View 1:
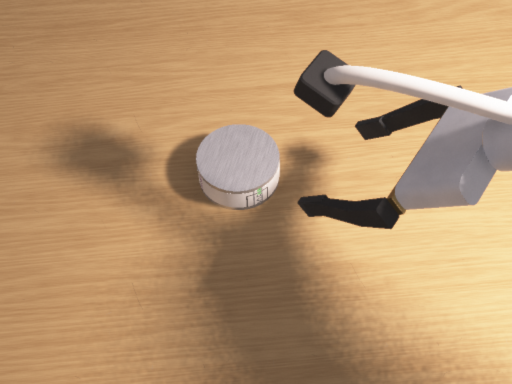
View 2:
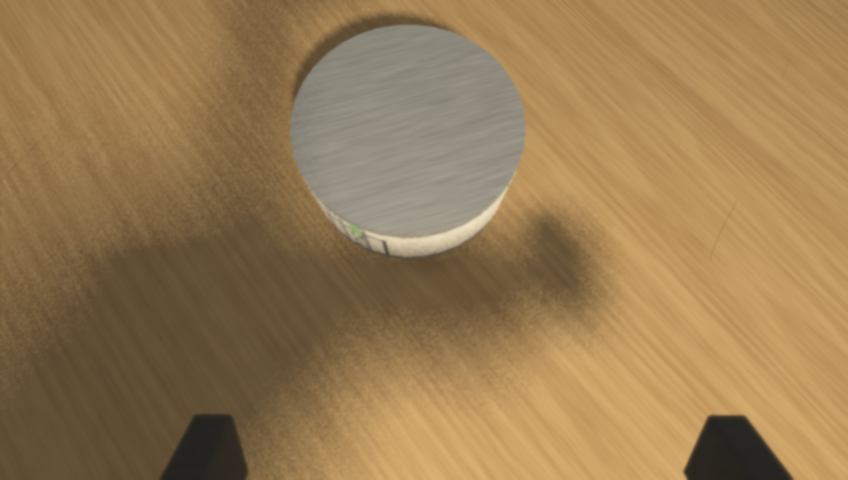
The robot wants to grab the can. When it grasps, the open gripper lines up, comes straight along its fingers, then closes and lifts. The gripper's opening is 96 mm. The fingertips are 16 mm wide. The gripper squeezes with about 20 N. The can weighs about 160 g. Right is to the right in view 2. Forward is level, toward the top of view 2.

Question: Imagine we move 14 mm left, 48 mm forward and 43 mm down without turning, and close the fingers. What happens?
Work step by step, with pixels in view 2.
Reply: Open fingertips: (264, 266) and (552, 267)
Their height above the table: 32 mm
Way in: clear.
Between the pads: nothing. They close 7 mm short of it.
Answer: The fingers miss it, and close on air.

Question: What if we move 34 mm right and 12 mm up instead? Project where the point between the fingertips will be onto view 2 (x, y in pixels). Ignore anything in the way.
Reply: (657, 453)

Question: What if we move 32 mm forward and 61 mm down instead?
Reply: (449, 322)

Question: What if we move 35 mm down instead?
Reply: (456, 425)

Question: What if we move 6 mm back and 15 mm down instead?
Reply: (462, 459)

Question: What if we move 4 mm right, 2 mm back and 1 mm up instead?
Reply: (488, 454)

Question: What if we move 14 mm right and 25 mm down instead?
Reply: (512, 429)

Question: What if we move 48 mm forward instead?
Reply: (462, 228)
